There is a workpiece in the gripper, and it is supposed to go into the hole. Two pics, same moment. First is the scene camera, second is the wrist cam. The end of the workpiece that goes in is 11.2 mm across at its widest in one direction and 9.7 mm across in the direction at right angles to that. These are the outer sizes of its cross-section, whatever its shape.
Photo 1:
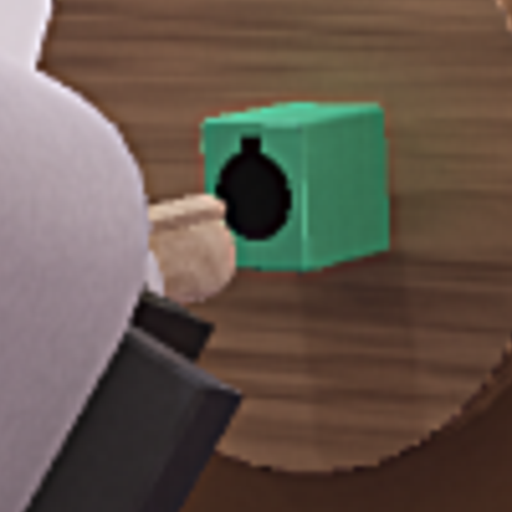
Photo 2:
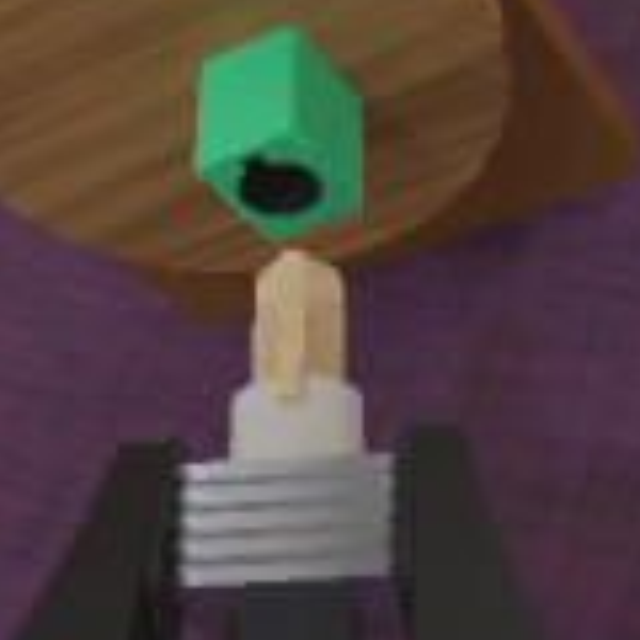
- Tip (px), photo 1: [200, 252]
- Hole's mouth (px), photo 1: [253, 195]
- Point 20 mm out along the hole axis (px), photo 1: [140, 221]
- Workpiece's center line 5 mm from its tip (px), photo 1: [171, 259]
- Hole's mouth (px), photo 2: [279, 189]
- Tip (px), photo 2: [299, 282]
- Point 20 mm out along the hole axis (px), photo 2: [275, 339]
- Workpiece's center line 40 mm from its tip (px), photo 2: [294, 637]
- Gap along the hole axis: 10.0 mm
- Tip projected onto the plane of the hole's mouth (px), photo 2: [300, 211]
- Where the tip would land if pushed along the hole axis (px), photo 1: [255, 238]

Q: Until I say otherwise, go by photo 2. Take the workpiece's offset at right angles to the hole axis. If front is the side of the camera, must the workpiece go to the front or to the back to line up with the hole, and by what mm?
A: To the front, 3.9 mm.

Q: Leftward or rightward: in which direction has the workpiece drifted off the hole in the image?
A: Rightward

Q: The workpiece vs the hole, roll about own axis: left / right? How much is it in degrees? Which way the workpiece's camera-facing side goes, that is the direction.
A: Right, 25°

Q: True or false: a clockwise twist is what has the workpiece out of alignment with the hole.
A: True

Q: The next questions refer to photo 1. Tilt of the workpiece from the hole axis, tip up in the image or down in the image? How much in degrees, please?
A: 0°

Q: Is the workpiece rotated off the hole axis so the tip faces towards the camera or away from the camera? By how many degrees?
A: 0°

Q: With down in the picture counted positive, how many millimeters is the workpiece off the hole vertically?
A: 4.5 mm
